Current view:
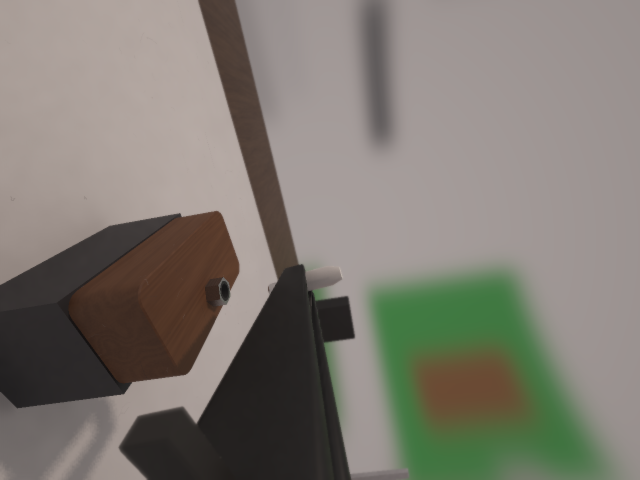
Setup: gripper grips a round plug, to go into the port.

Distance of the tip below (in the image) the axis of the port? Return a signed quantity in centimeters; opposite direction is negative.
0.4

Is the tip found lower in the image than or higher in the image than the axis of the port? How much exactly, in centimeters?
0.4 cm lower

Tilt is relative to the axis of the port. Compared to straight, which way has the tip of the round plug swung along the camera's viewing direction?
Away from the camera

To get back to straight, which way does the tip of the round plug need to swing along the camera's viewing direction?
Toward the camera

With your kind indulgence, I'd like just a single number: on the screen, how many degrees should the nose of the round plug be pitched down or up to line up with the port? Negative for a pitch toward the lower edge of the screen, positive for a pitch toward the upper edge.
+5°

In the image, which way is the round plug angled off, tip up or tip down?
Tip down
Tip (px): [269, 290]
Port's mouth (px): [224, 290]
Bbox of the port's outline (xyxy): [221, 283, 228, 298]
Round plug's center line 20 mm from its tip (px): [298, 283]
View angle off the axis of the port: 65 degrees
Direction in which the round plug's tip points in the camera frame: [-0.96, 0.26, 0.11]
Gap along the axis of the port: 2.9 cm
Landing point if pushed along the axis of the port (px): [226, 297]
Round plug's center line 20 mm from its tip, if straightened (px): [299, 286]
